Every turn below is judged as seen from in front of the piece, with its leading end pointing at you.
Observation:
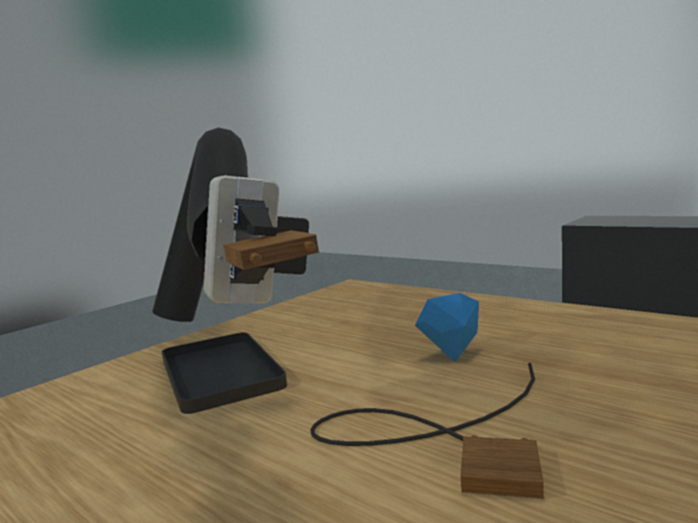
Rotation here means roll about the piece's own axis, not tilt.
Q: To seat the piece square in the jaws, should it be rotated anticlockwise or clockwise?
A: Clockwise

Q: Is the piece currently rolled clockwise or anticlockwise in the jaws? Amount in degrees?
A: Anticlockwise, 15°
